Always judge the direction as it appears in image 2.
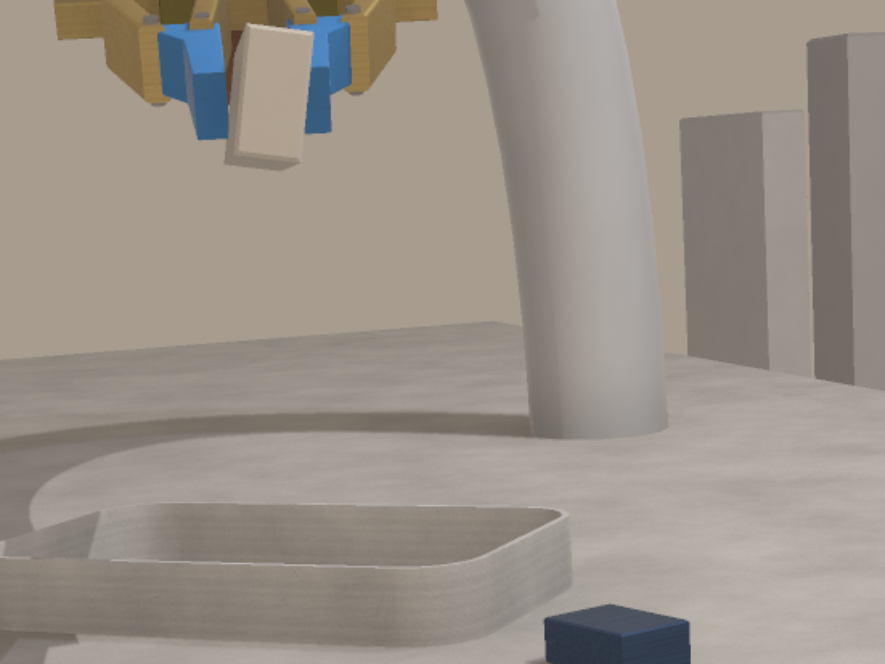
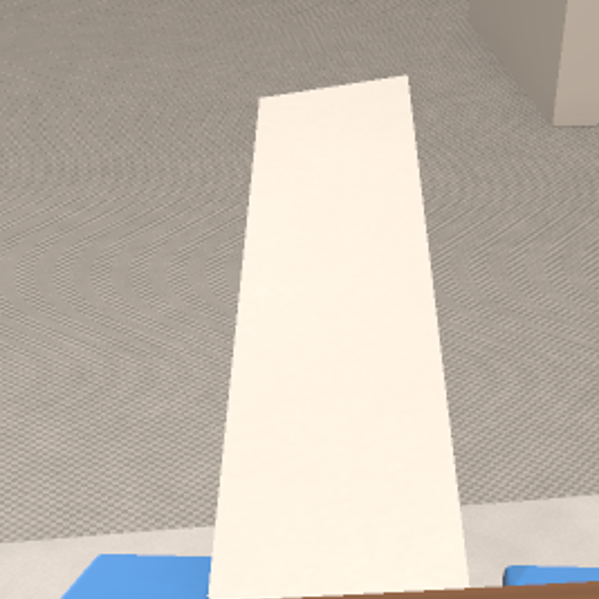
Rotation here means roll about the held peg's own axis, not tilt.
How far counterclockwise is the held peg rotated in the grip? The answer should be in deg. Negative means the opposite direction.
10
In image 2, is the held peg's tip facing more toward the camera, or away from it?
away
